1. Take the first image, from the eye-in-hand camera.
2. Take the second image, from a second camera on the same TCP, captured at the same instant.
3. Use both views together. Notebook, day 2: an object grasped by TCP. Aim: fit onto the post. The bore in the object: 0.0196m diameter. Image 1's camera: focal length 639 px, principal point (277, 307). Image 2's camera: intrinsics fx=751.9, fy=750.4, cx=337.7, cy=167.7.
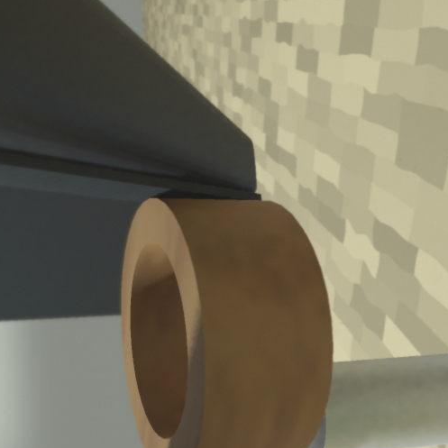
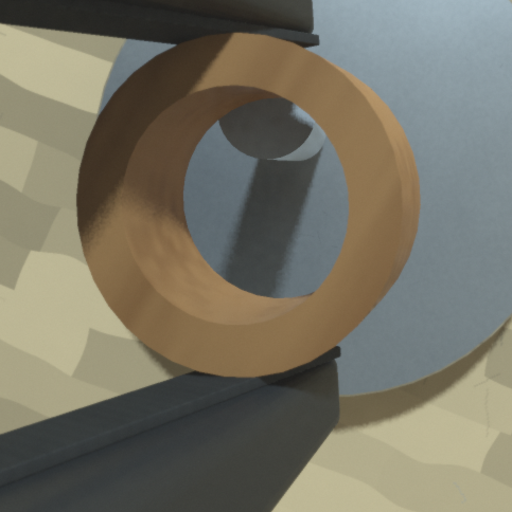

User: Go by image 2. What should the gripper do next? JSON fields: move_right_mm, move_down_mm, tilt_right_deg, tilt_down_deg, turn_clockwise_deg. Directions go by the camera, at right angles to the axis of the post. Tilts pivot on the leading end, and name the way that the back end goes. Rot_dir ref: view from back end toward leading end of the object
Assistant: {"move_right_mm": -1.4, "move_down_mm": -8.9, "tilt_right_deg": 13, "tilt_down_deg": 0, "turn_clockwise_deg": 0}
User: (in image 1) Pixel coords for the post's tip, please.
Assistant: (310, 411)
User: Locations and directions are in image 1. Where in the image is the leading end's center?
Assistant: (266, 331)
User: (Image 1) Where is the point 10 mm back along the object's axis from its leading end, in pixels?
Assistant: (177, 338)
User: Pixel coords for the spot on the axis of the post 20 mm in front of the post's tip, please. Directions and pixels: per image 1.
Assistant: (122, 429)
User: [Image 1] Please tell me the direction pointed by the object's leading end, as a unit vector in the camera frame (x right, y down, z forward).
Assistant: [0.89, -0.06, 0.45]
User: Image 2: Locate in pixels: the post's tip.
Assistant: (266, 109)
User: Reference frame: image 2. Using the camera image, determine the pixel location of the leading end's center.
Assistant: (276, 198)
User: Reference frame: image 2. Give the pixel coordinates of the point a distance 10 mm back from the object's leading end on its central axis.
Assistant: (241, 203)
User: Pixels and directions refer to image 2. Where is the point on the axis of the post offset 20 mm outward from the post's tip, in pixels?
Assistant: (241, 91)
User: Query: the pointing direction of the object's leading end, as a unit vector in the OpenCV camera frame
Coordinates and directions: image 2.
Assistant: [0.22, -0.01, 0.98]
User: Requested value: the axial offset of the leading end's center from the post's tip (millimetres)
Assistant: 4.3 mm
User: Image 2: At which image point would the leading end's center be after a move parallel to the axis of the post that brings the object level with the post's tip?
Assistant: (280, 196)
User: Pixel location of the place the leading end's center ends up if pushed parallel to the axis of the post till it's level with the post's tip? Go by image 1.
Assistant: (304, 328)
